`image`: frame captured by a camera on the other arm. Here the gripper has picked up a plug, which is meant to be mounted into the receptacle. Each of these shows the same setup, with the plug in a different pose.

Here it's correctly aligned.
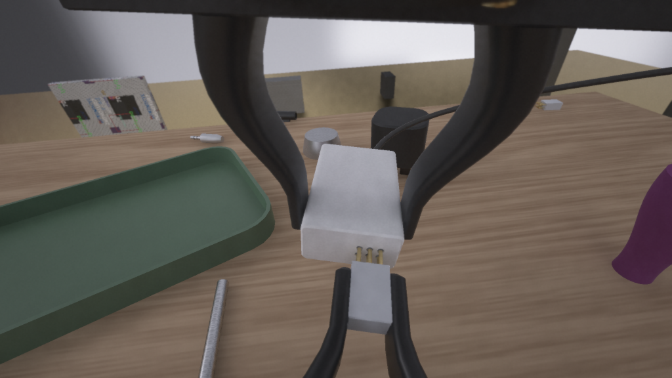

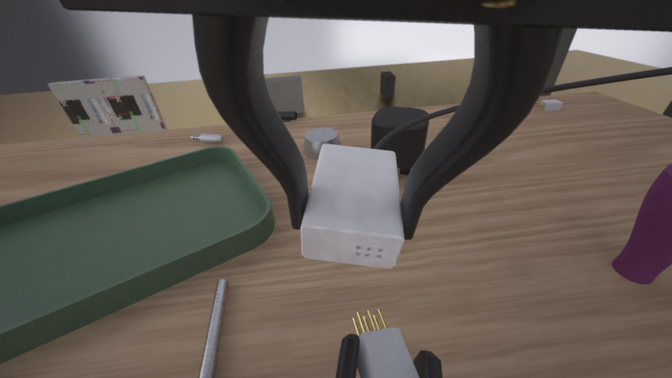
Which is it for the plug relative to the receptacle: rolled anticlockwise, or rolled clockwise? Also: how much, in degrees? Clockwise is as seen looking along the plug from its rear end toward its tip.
clockwise, 15°

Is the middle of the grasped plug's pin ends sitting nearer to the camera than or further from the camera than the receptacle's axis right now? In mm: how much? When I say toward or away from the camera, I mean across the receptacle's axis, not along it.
further, 4 mm

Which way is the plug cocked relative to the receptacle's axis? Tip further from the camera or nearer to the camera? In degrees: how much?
nearer, 3°

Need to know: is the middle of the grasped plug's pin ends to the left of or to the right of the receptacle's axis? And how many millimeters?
0 mm
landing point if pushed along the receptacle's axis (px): (367, 259)
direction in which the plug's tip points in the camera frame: [-0.26, -0.66, 0.71]

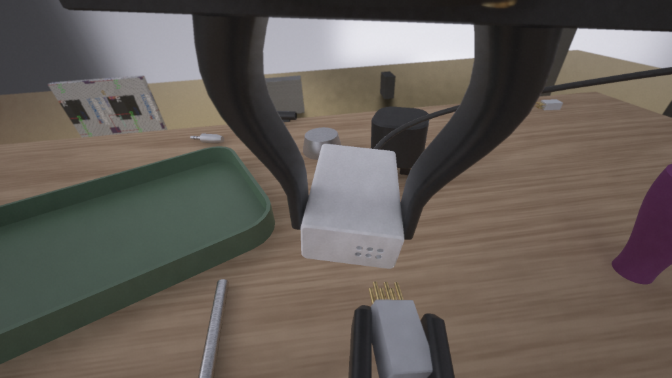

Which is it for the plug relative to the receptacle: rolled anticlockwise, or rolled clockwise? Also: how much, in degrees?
clockwise, 12°

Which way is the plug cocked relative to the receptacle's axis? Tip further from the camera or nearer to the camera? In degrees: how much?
nearer, 2°

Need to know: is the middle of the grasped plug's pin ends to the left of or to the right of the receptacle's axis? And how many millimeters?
right, 4 mm
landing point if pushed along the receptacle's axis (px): (382, 254)
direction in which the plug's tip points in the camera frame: [-0.12, -0.66, 0.74]

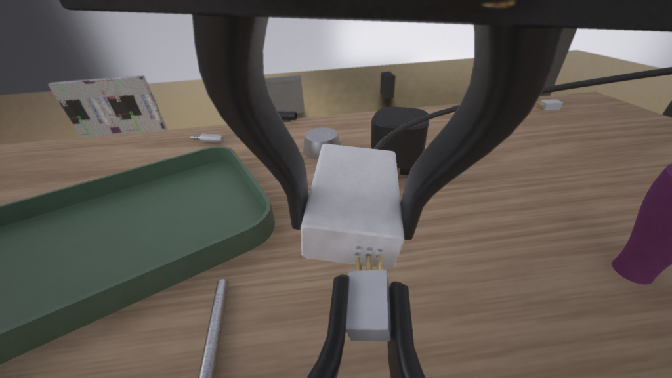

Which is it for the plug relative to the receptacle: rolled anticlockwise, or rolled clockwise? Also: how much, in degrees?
anticlockwise, 18°

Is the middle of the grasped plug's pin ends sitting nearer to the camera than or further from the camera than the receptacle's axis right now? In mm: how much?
further, 1 mm

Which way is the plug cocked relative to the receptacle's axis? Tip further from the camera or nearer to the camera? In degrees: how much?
0°

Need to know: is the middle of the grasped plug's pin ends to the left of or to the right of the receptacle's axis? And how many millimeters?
0 mm
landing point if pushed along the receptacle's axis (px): (369, 255)
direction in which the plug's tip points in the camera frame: [0.11, -0.66, 0.74]

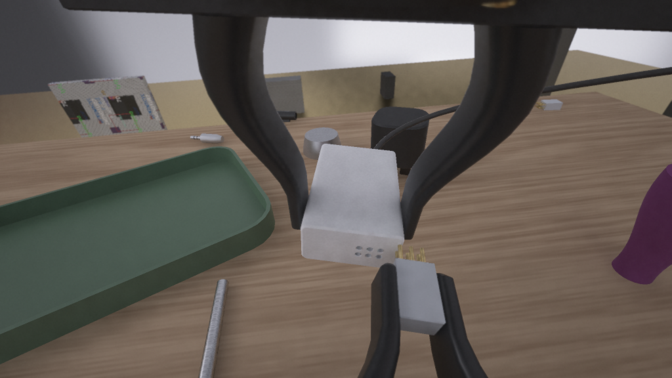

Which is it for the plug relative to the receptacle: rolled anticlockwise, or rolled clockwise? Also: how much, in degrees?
clockwise, 2°

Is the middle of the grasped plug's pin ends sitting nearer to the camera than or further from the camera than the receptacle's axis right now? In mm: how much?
nearer, 1 mm

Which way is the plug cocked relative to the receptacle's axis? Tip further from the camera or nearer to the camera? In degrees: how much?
0°

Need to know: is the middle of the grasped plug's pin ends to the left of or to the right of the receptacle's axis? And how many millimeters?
right, 13 mm
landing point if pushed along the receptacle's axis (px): (409, 250)
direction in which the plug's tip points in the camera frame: [0.11, -0.66, 0.74]

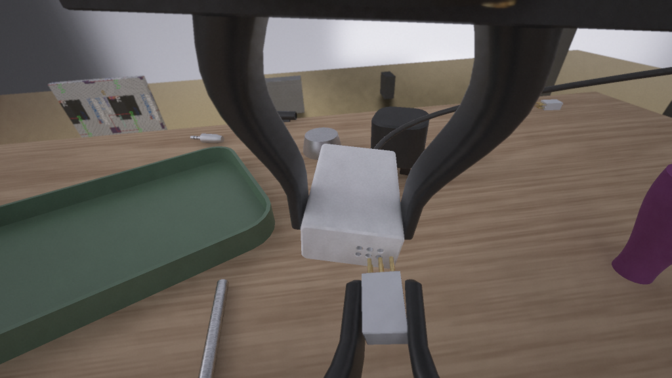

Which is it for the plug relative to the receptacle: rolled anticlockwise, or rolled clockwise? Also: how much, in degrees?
anticlockwise, 17°

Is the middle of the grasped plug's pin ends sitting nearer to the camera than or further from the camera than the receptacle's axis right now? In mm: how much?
further, 1 mm

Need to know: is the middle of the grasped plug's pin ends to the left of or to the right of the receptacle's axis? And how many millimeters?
right, 4 mm
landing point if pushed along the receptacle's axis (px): (380, 254)
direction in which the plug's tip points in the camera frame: [0.06, -0.66, 0.75]
